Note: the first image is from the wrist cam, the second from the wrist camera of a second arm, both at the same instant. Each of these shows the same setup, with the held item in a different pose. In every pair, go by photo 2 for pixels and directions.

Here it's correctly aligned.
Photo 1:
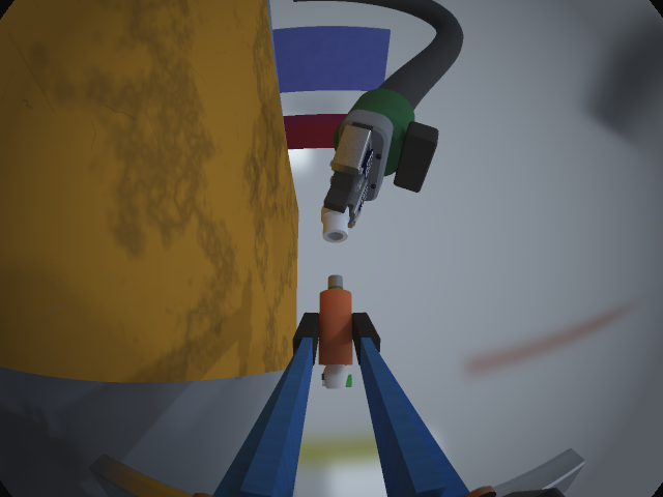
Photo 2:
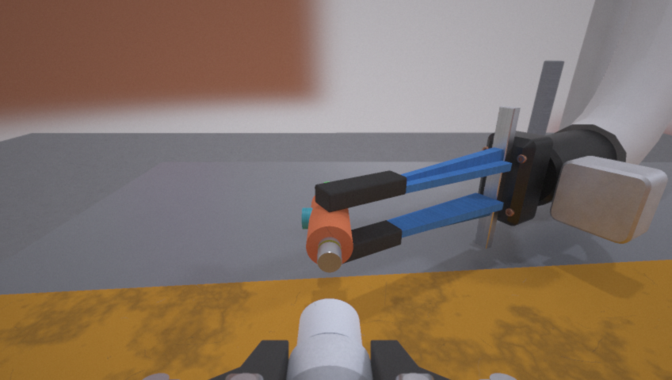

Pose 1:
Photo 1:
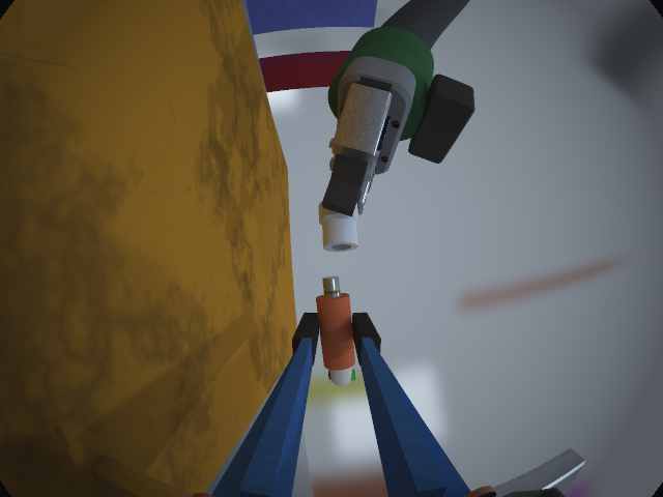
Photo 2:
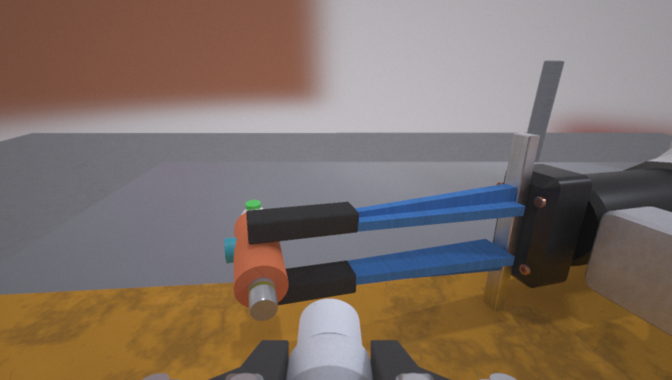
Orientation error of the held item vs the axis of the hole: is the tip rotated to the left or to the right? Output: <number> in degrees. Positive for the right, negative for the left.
15
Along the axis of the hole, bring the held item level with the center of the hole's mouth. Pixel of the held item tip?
(256, 337)
